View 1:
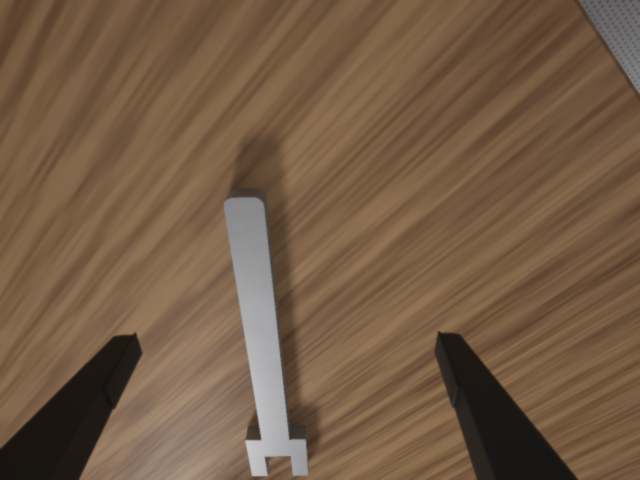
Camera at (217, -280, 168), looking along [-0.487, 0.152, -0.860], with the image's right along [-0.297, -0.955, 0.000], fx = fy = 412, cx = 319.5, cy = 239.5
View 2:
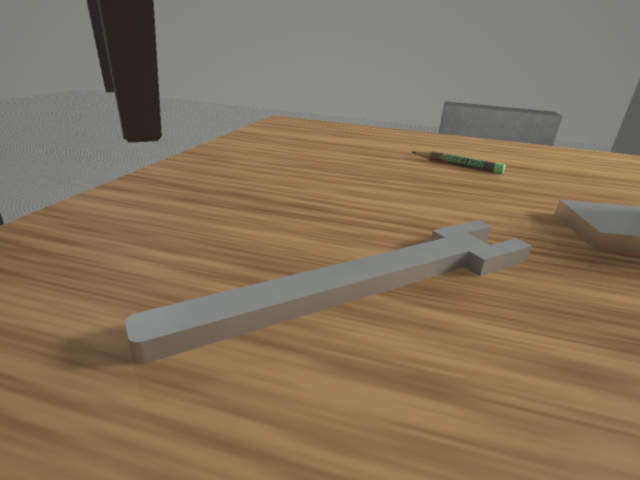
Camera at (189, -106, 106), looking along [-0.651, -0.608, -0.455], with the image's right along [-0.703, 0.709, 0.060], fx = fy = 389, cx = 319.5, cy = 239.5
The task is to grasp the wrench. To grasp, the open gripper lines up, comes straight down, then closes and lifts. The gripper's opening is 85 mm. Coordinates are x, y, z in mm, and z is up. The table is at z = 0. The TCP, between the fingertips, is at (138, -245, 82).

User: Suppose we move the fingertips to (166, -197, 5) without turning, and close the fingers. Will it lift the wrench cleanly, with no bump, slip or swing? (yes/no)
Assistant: no

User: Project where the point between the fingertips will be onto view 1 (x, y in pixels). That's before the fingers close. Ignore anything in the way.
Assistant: (172, 191)

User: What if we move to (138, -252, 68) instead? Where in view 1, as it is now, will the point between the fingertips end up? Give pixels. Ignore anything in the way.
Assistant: (310, 306)

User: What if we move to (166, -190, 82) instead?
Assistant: (62, 316)

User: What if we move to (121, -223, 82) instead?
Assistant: (238, 396)

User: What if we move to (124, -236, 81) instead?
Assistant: (274, 379)

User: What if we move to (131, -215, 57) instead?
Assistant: (218, 326)

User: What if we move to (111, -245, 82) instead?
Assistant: (316, 402)

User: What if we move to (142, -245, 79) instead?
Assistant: (283, 325)

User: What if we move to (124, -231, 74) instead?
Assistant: (263, 366)
